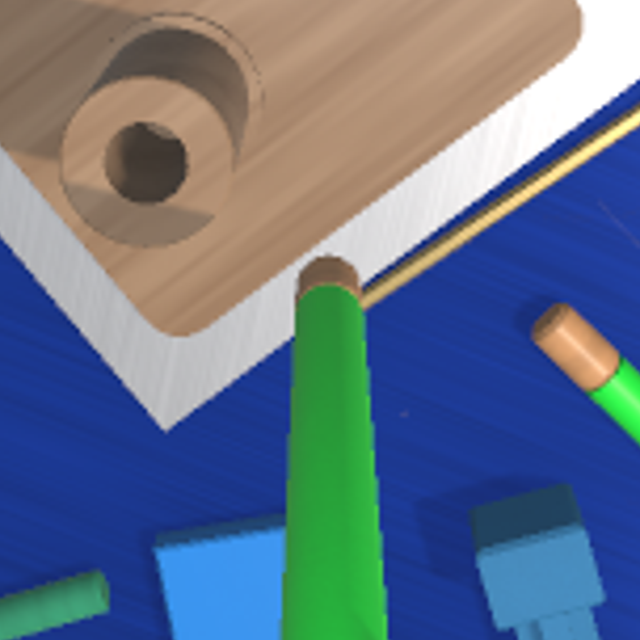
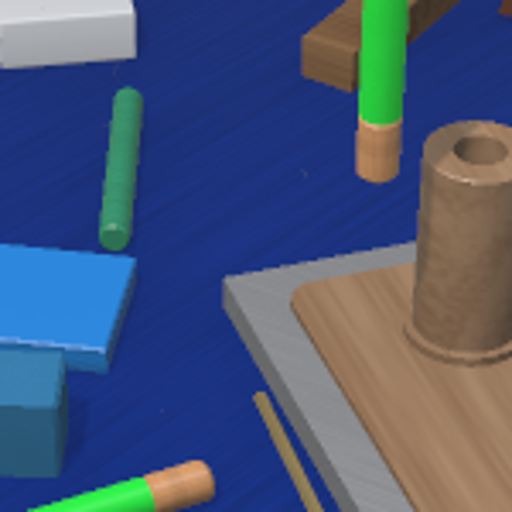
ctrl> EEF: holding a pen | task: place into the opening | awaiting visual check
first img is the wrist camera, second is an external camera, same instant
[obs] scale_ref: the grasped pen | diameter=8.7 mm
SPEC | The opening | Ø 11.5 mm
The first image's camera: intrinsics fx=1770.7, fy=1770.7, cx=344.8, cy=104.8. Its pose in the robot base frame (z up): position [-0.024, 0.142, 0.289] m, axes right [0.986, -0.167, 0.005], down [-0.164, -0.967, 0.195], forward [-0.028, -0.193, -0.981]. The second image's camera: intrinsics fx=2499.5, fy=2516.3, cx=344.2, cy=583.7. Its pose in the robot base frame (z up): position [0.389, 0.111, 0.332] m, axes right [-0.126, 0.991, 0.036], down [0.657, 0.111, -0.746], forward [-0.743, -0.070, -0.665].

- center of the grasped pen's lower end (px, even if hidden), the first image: (328, 284)
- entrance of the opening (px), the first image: (146, 163)
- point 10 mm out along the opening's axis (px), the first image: (137, 180)
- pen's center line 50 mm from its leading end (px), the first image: (330, 423)
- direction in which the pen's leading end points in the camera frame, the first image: [-0.01, -0.19, 0.98]
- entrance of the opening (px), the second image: (480, 150)
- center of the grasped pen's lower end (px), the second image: (377, 173)
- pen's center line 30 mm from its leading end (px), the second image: (383, 40)
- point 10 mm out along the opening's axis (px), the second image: (484, 108)
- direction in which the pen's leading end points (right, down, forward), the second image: [-0.03, 0.74, 0.67]
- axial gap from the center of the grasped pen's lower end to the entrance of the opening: 6 mm
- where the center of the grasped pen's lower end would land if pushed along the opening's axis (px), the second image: (376, 198)
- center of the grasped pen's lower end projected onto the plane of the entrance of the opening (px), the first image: (328, 272)
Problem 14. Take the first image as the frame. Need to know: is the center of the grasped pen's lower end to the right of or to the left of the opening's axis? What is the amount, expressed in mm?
right, 27 mm
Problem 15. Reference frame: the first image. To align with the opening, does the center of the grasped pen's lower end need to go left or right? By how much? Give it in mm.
left, 27 mm
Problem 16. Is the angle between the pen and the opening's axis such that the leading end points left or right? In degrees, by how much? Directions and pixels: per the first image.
left, 1°
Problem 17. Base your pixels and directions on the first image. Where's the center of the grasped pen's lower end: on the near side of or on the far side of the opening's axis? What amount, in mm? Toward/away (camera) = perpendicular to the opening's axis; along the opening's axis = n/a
far side, 10 mm
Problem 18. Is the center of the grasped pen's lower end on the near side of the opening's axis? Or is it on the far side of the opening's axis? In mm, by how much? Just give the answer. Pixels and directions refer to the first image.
far side, 10 mm
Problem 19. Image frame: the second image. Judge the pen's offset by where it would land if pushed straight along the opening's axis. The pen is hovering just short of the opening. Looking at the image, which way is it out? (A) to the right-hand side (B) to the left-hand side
B
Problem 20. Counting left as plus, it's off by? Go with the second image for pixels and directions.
21 mm
